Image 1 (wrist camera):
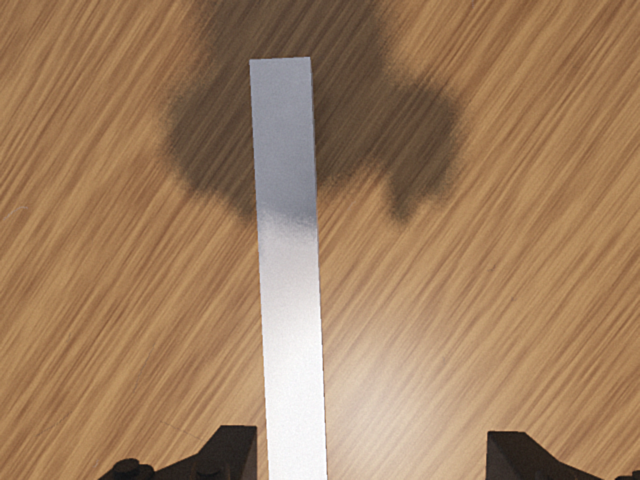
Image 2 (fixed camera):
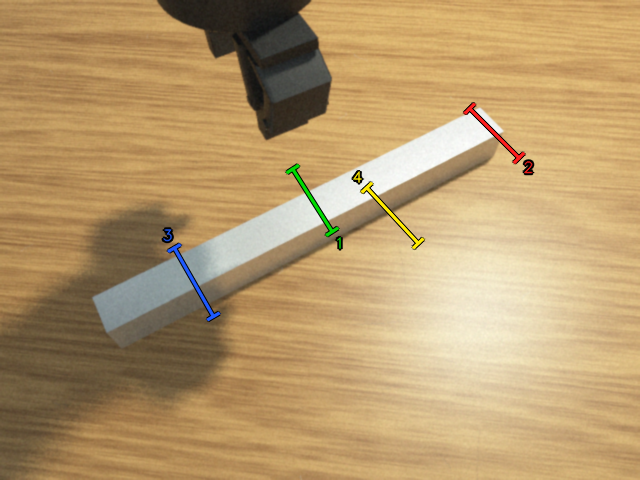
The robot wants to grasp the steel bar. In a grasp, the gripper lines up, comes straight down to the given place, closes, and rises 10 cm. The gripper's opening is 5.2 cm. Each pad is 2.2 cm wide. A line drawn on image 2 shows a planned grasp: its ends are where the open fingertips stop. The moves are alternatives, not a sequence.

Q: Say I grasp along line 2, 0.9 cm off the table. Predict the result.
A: It swings in the fingers, since they grip too far from its center of mass.

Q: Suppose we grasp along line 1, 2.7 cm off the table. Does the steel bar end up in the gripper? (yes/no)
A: no
